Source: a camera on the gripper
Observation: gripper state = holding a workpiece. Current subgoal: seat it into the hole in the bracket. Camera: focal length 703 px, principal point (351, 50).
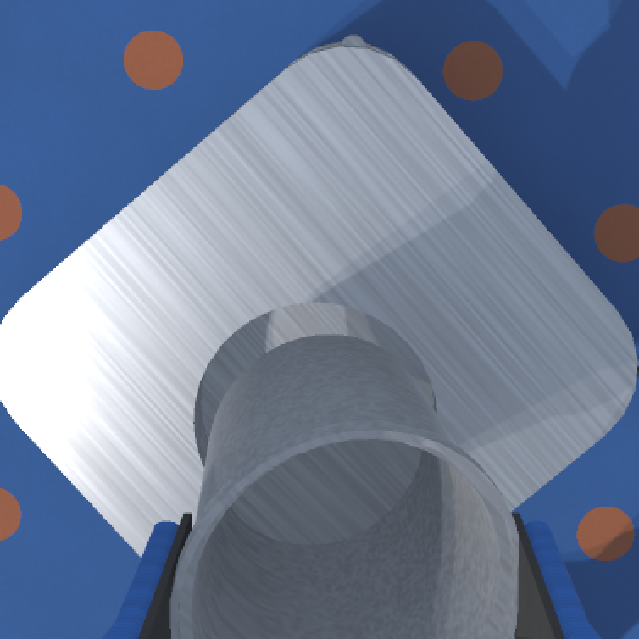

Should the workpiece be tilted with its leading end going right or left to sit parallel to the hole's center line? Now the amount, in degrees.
9.7 degrees right
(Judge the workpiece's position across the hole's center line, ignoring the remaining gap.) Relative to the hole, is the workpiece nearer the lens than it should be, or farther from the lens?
Nearer
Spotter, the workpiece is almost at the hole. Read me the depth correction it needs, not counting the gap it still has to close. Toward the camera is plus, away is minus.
-1.9 mm
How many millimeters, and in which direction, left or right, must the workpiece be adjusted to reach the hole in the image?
1.2 mm, left
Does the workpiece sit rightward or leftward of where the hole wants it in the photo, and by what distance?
Rightward, 1.2 mm
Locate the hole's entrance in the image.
(315, 421)
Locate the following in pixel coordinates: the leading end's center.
(321, 441)
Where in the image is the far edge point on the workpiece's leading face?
(313, 545)
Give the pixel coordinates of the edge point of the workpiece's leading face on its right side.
(427, 437)
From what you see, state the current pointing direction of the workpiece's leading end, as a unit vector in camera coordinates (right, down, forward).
[-0.17, -0.07, 0.98]
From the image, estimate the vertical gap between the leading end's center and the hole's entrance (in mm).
8.6
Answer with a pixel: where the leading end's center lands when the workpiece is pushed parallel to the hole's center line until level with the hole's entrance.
(323, 412)
